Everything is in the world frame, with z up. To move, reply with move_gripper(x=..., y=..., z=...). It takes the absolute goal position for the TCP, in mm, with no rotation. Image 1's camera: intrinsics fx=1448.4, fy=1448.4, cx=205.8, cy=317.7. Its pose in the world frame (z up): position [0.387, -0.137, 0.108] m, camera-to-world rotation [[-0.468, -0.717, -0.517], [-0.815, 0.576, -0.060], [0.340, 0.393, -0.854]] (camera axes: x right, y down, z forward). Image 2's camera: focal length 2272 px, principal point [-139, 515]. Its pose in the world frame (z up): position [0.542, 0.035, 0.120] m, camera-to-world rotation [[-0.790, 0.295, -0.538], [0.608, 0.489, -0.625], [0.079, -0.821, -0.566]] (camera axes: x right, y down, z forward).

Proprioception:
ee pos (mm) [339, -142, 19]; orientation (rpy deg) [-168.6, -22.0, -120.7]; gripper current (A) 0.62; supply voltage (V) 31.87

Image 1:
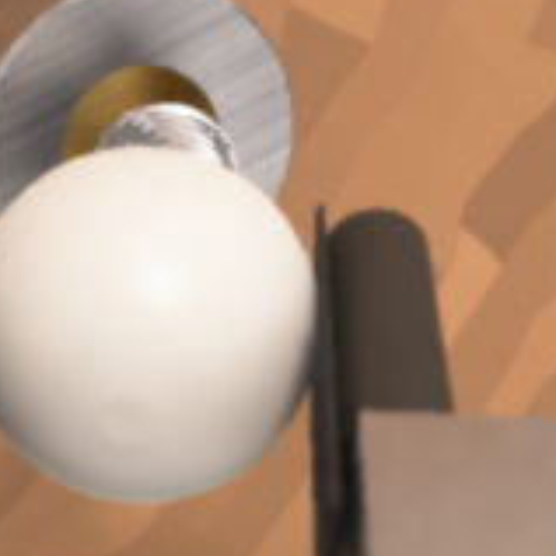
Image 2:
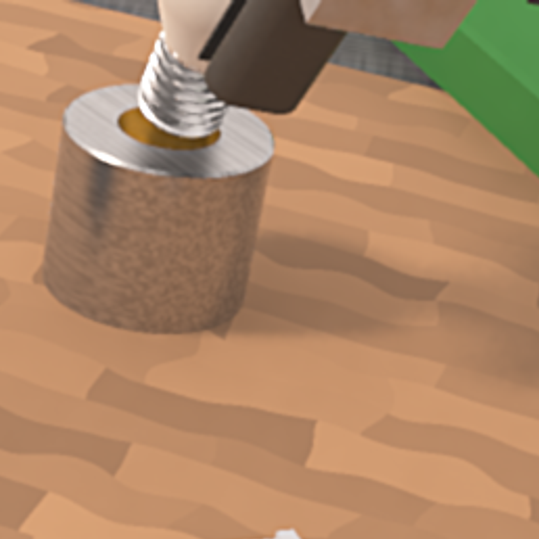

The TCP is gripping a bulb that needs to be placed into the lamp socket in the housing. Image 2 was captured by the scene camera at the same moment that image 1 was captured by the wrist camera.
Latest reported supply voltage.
31.87 V
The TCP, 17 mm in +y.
move_gripper(x=339, y=-125, z=19)
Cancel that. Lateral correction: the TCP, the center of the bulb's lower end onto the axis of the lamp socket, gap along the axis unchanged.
move_gripper(x=341, y=-142, z=19)
